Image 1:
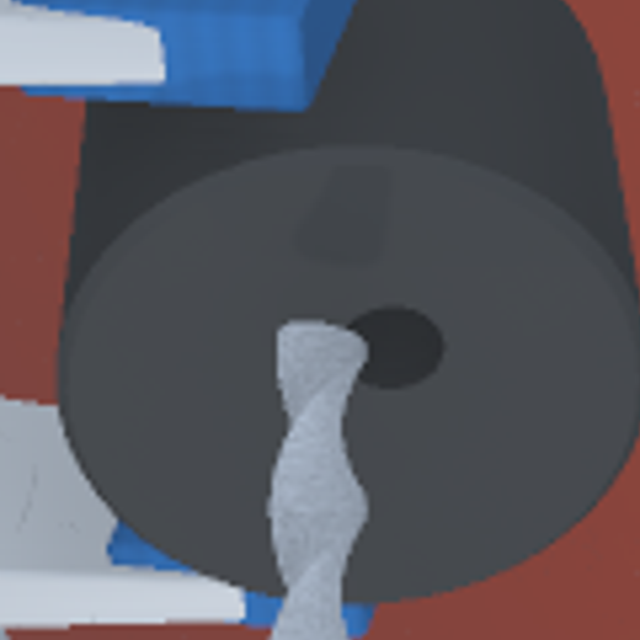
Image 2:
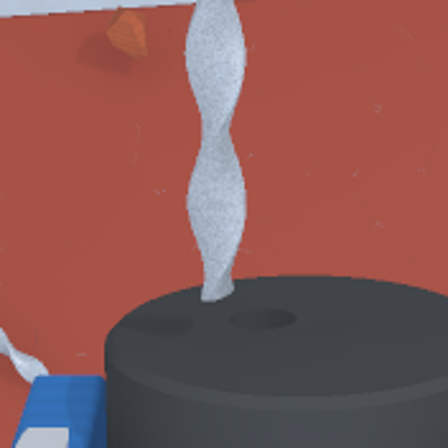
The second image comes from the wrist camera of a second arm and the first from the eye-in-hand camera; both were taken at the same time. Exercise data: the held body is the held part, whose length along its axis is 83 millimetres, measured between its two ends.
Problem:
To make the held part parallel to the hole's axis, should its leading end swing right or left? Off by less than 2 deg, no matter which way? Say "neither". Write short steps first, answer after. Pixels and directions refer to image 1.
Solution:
Leading end at [322, 339]
20 mm back along its center line: [318, 532]
If it were straight, that would be at [324, 530]
The difference has a component of 6.0 px left
At about 15.31 px/mm, that's 6.0 / 15.31 = 0.4 mm
Its back end leans asin(0.4 / 20) = 1° that way, so its leading end points right
Final answer: neither
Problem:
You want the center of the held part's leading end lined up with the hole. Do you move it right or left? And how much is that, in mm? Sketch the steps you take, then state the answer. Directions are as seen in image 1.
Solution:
Leading end at [322, 339], hole at [391, 348]
Gap along the axis ≈ 4.5 mm
Pushed straight in, it lands at [322, 300]
Its miss has a component of 68.4 px left
Scale that way ≈ 13.66 px/mm
Offset = 68.4 / 13.66 = 5.0 mm
Final answer: 5.0 mm right
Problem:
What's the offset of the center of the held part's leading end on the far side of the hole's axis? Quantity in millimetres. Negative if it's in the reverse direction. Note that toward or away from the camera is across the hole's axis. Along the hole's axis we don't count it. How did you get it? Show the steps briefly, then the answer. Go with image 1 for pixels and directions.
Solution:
Image 1: leading end at [322, 339], hole at [391, 348]
Image 2: leading end at [217, 292], hole at [263, 318]
Let g be the gap along the axis, d the offset away from image 1's camera, and s the offset to the right in image 1
s ≈ -5.0 mm
In image 1 it looks -0.8 mm out along the axis: 0.63 g + 0.78 d + 0.02 s = -0.8
In image 2 it looks 2.9 mm out along the axis: 0.95 g - 0.03 d + 0.3 s = 2.9
Solving: g = 4.5 mm, d = -4.5 mm
Final answer: -4.5
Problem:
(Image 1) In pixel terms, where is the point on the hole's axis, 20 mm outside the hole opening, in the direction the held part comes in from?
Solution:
[400, 533]
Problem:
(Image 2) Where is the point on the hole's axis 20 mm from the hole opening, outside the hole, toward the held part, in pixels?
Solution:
[261, 147]
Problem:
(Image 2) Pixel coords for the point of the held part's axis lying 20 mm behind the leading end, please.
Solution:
[215, 115]
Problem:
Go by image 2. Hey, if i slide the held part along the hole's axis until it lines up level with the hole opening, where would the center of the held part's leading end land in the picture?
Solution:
[218, 331]
